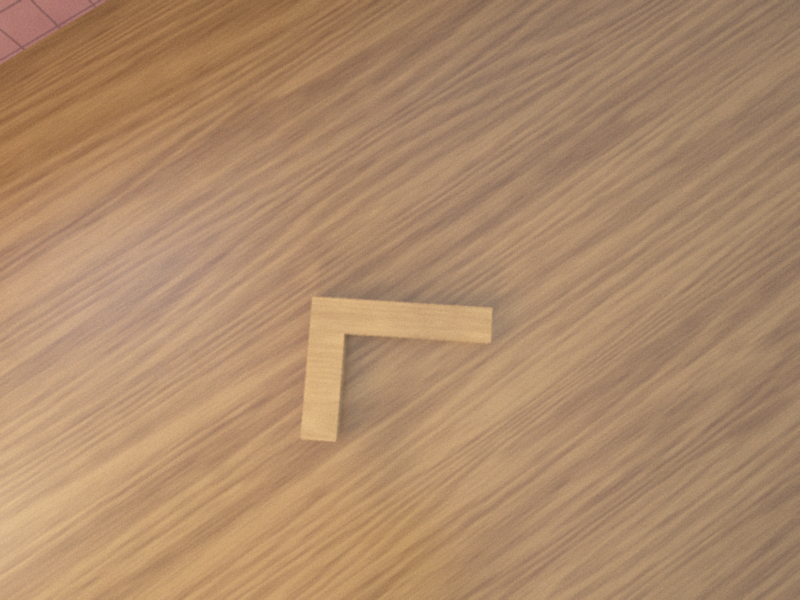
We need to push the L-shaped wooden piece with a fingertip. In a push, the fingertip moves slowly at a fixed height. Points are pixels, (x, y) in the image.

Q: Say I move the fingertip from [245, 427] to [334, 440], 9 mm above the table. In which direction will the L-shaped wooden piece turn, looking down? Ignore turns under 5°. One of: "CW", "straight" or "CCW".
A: CCW
